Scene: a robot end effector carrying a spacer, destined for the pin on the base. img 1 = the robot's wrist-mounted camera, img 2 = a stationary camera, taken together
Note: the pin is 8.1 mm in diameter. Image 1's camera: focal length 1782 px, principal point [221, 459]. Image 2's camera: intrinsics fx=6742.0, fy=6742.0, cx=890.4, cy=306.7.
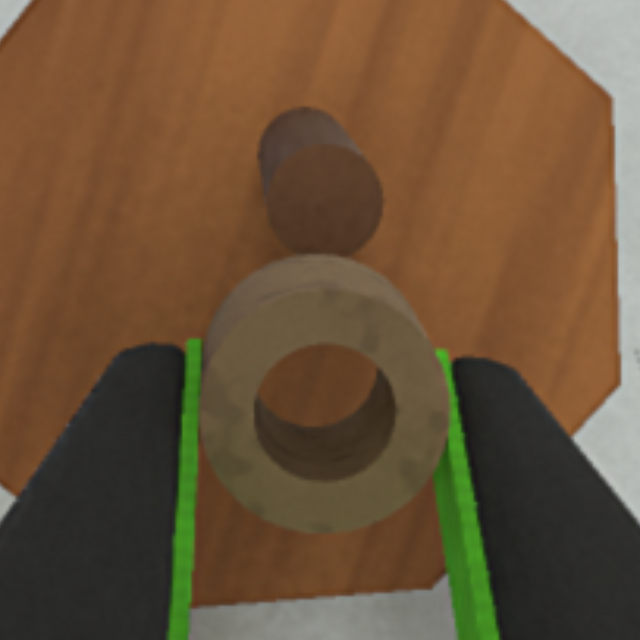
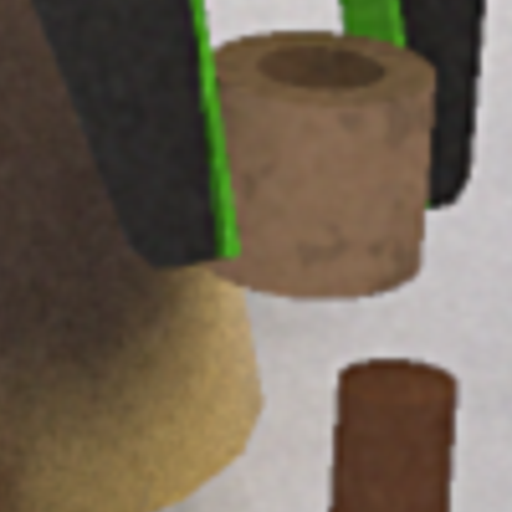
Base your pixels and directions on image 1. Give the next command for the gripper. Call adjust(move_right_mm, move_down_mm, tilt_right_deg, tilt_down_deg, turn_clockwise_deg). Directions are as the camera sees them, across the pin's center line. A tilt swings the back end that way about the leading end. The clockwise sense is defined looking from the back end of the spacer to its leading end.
adjust(0.9, -10.3, 0, 0, 0)

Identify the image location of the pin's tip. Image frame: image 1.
[325, 203]

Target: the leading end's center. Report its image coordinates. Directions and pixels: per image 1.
[314, 365]

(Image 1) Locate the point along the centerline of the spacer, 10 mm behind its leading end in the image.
[321, 399]

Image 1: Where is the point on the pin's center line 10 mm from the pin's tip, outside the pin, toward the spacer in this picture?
[333, 223]

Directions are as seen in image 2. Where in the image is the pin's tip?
[398, 380]

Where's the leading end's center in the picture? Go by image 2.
[309, 260]

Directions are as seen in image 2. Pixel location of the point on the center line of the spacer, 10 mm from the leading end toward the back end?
[317, 120]

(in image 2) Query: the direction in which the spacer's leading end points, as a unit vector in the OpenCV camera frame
[-0.09, 0.93, 0.36]

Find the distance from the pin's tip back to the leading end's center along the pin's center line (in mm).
5 mm

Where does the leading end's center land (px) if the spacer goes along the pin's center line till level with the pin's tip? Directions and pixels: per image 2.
[304, 330]

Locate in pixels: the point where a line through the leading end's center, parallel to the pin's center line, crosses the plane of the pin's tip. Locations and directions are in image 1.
[310, 349]

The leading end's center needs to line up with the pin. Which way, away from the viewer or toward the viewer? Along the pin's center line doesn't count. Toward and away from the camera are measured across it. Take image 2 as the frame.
Toward

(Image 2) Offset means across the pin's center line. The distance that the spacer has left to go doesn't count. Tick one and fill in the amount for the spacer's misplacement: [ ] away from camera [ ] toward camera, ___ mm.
Away from camera, 8 mm
